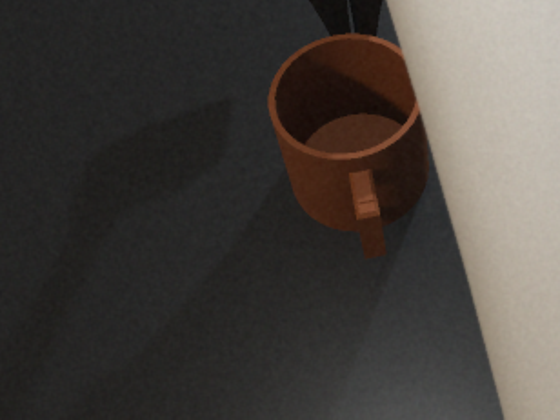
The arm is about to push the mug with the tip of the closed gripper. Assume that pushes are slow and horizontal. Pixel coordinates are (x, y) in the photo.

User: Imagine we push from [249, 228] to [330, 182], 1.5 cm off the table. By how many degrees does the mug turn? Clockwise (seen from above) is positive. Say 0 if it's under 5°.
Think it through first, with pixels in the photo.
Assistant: In the photo, it goes mostly right.
The center of mass is at [356, 148]. Projected to the push's height, it's at [359, 164].
The push's line passes through the center of mass.
Pushing right, through the center of mass, slides it with almost no turn.
Answer: 0
